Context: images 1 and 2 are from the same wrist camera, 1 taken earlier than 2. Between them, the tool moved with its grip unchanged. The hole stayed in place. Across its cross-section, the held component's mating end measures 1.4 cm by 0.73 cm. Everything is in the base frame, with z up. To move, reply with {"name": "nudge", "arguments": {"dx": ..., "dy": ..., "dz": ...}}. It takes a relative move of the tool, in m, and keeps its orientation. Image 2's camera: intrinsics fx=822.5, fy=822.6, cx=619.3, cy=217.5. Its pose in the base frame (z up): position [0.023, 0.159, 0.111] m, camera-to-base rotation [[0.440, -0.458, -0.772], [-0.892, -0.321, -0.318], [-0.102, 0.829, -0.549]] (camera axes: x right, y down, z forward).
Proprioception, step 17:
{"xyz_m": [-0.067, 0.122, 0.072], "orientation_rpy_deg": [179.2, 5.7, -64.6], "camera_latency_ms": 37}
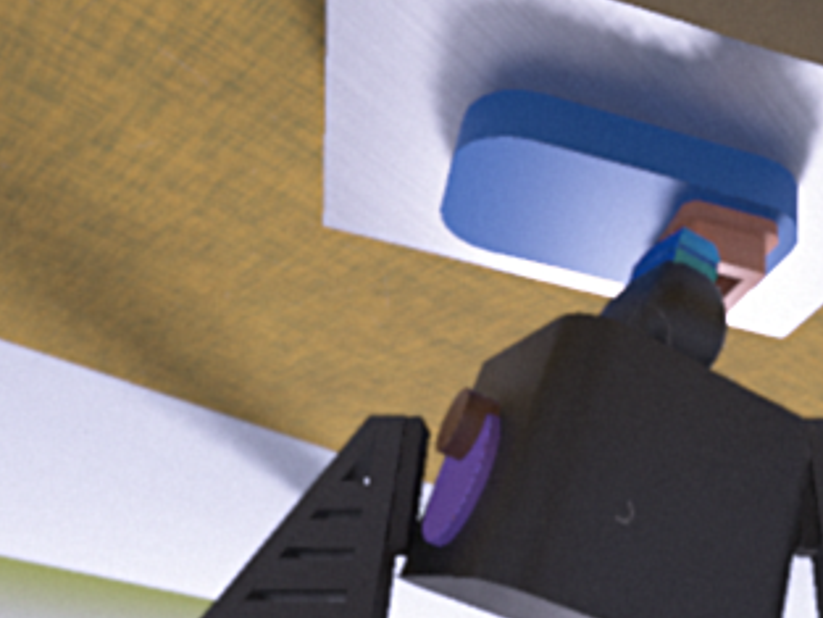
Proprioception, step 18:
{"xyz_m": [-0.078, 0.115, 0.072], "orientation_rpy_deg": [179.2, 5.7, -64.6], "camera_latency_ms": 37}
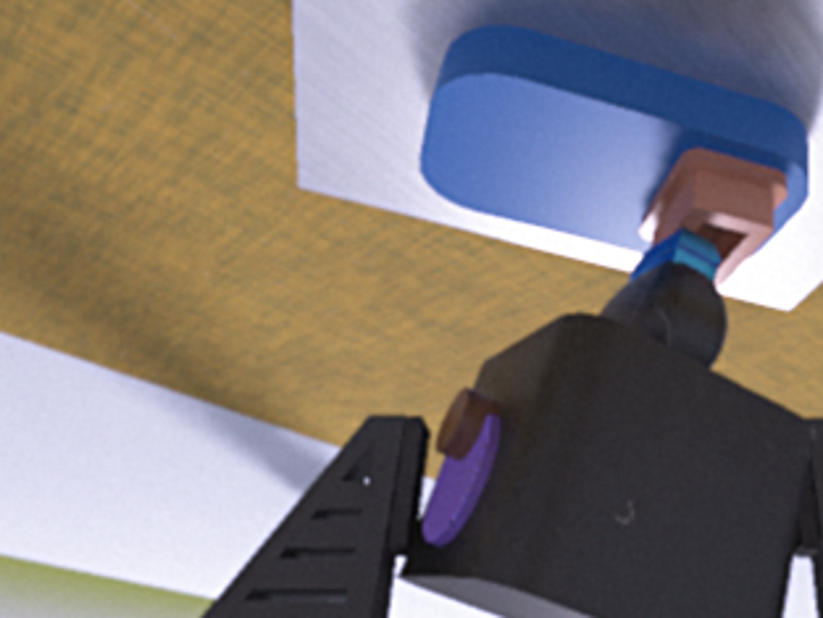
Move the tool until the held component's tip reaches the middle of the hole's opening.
{"name": "nudge", "arguments": {"dx": 0.000, "dy": -0.005, "dz": -0.001}}

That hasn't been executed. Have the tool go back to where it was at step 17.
{"name": "nudge", "arguments": {"dx": 0.011, "dy": 0.007, "dz": 0.000}}

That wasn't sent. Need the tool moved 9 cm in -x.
{"name": "nudge", "arguments": {"dx": -0.090, "dy": 0.000, "dz": 0.000}}
